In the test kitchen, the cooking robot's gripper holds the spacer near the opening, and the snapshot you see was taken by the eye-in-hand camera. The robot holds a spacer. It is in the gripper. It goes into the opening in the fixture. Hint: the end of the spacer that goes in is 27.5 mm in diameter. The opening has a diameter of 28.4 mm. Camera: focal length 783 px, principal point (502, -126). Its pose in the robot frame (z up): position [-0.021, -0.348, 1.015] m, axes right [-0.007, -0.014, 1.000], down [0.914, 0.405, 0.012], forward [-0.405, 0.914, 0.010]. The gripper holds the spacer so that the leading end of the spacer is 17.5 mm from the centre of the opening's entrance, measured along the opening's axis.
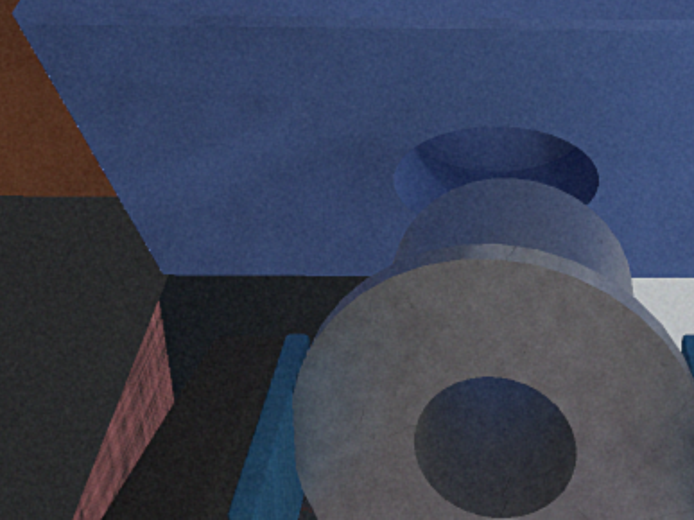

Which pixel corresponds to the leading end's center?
(510, 289)
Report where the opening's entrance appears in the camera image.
(496, 184)
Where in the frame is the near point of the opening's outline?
(495, 126)
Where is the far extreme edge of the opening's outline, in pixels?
(496, 233)
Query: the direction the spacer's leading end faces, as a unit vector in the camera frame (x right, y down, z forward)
[0.08, -0.17, 0.98]
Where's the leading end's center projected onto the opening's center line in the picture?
(495, 320)
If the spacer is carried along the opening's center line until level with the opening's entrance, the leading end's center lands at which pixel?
(509, 150)
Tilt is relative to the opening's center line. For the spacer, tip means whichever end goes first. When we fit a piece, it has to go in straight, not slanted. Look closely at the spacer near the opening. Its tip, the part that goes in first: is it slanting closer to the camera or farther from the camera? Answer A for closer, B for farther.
B
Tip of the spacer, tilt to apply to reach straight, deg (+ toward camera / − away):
29.8°
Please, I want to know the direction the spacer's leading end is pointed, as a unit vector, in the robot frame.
[-0.55, 0.83, 0.09]
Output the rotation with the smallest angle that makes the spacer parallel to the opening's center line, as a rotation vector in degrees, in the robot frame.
[-2, -5, 30]
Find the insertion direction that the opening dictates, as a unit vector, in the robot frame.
[-0.89, 0.45, 0.00]
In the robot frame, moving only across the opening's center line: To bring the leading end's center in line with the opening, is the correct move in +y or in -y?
+y
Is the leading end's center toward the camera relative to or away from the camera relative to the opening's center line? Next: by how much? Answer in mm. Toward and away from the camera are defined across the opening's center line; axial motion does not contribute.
toward, 8.7 mm
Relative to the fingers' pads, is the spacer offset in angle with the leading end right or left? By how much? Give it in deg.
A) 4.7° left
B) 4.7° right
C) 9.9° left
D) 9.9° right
B
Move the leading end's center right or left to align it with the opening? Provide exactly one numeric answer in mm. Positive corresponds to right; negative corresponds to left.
-1.8
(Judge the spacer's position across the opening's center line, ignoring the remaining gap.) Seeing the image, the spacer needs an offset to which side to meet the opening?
The left
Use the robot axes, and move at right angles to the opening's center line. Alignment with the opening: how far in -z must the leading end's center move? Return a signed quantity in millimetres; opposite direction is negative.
1.7
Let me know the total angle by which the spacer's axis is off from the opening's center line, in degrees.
30.1°
